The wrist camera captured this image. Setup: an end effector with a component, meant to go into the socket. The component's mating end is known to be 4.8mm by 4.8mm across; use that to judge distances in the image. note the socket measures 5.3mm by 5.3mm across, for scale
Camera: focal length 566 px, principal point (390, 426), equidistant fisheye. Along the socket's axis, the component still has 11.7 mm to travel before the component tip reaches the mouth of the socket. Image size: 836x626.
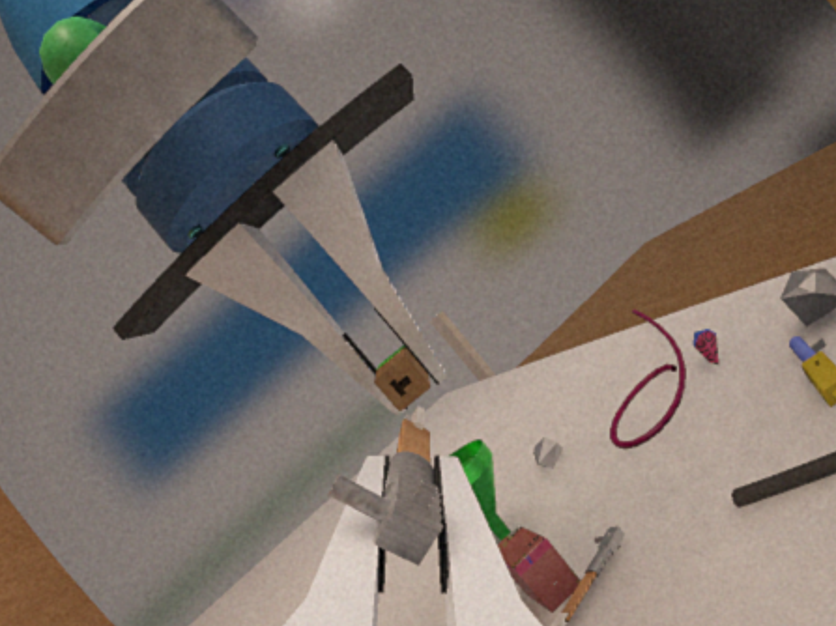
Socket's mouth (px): (402, 384)
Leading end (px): (416, 414)
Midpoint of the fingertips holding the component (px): (411, 463)
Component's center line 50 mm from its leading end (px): (411, 478)
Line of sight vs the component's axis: 13 deg
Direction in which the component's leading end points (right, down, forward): [0.06, -0.25, 0.97]
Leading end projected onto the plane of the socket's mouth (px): (416, 403)

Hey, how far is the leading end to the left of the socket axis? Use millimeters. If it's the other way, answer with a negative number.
-4

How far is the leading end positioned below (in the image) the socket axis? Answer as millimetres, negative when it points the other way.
6

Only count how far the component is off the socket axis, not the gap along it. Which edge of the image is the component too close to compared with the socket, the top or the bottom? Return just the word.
bottom

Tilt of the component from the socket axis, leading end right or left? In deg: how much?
Right, 2 deg

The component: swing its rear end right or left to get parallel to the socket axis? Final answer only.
Right

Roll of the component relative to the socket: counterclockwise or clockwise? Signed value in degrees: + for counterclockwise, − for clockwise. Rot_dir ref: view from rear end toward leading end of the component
23

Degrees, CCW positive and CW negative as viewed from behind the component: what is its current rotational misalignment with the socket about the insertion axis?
23°

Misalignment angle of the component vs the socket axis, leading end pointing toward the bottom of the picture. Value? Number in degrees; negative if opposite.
2
